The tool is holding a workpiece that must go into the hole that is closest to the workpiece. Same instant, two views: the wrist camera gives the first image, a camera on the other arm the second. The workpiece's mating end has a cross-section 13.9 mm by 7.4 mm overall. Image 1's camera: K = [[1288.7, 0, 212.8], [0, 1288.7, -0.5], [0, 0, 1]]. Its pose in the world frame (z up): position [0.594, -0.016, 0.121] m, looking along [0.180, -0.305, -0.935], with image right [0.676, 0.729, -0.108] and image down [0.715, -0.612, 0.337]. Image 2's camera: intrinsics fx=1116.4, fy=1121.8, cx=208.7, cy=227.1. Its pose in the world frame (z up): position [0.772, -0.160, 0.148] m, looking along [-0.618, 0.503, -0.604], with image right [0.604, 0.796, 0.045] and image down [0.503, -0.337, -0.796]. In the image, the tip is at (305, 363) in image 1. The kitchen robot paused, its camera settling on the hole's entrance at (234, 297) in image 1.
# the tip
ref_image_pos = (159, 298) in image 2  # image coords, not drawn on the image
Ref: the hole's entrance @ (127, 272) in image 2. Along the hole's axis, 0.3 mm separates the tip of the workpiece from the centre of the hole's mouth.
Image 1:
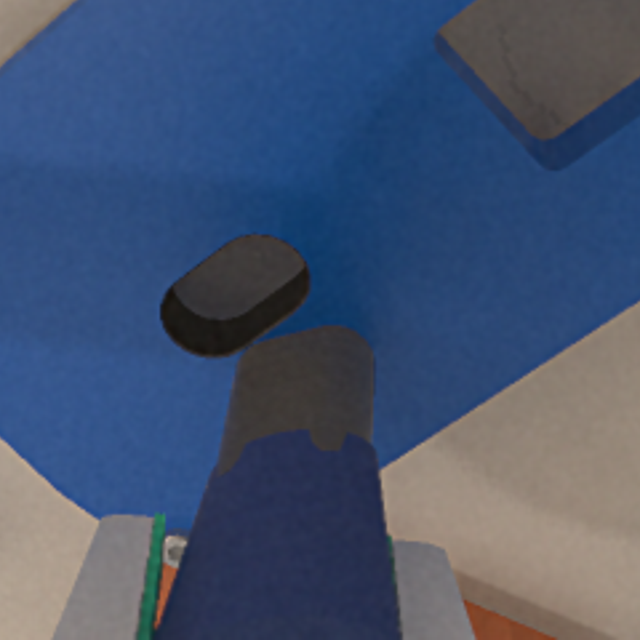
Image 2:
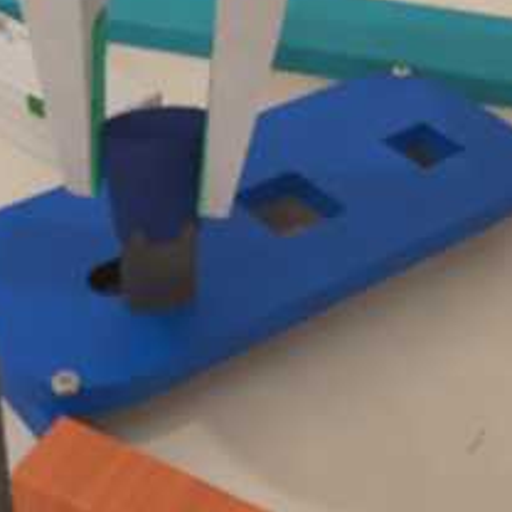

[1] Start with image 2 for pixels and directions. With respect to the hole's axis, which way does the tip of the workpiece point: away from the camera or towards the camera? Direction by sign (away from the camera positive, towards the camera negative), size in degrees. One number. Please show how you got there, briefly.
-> If it were straight, the workpiece would be seen about 49° from end-on
It's seen about 49° from end-on
Its back end leans 49 - 49 = 0°
Answer: 0
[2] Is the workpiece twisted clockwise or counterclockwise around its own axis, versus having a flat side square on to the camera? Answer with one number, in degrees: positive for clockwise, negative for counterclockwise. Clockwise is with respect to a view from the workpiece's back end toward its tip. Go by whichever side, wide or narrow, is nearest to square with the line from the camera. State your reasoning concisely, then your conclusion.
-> Across its tip, its midline runs from (124, 304) to (194, 292)
Square to the camera, that would run from (123, 298) to (195, 297)
So it's rolled about 13° counterclockwise
Answer: -13
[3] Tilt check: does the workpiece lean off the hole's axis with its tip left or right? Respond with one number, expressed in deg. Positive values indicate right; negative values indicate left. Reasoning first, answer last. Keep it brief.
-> Tip at (159, 298)
30 mm back along its center line: (157, 159)
If it were straight, that would be at (163, 160)
The difference has a component of 5.3 px left
At about 6.04 px/mm, that's 5.3 / 6.04 = 0.9 mm
Its back end leans asin(0.9 / 30) = 2° that way, so its tip points right
Answer: +2
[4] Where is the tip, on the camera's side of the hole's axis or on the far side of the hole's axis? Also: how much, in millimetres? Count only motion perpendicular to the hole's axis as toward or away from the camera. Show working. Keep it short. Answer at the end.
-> Image 2: tip at (159, 298), hole at (127, 272)
Image 1: tip at (305, 363), hole at (234, 297)
Let g be the gap along the axis, d the offset away from image 2's camera, and s the offset to the right in image 2
s ≈ 6.0 mm
In image 2 it looks -4.7 mm out along the axis: 0.77 g + 0.64 d - 0.01 s = -4.7
In image 1 it looks 5.0 mm out along the axis: 0.55 g - 0.81 d - 0.23 s = 5.0
Solving: g = 0.3 mm, d = -7.7 mm
Answer: 7.7 mm to the camera's side
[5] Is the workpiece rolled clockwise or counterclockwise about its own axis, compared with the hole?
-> Clockwise
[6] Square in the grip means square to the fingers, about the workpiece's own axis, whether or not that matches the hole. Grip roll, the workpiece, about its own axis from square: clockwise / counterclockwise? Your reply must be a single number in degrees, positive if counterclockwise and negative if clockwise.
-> +24
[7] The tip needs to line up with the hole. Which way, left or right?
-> Left
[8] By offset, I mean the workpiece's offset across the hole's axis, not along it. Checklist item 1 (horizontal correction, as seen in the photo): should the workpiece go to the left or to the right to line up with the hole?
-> Left
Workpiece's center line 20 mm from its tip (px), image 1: (287, 507)
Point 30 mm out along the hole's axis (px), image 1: (197, 520)
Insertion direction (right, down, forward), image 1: [0.11, -0.34, 0.94]
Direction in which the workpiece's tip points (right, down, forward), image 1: [0.14, -0.33, 0.93]
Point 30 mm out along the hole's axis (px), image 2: (127, 136)
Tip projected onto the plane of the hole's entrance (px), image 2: (159, 299)
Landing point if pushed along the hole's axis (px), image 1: (305, 361)
